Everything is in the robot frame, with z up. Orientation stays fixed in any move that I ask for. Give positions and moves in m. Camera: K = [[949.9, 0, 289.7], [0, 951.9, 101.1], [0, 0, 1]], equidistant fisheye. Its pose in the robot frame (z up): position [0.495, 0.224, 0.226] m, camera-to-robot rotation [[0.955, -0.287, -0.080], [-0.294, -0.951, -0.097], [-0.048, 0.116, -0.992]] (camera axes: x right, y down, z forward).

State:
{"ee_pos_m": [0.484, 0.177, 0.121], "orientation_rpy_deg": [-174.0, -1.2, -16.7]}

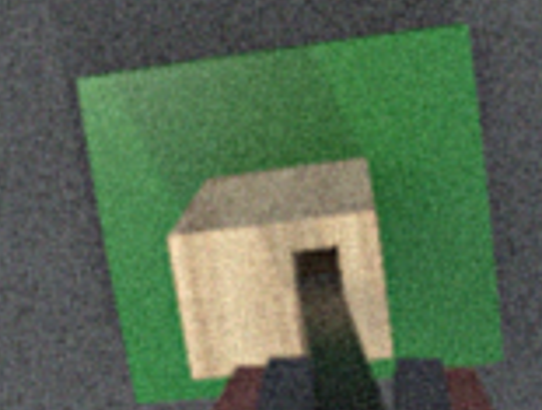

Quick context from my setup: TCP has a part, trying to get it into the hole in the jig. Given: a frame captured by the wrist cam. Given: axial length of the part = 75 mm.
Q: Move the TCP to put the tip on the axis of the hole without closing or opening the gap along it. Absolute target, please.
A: [0.485, 0.181, 0.121]
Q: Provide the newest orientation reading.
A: [-174.0, -1.2, -16.7]
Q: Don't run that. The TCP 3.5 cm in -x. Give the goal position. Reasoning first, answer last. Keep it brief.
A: Now at [0.484, 0.177, 0.121]
Move by [-0.035, 0.000, 0.000]
x: 0.484 - 0.035 = 0.449
y: 0.177 + 0.000 = 0.177
z: 0.121 + 0.000 = 0.121
Answer: [0.449, 0.177, 0.121]
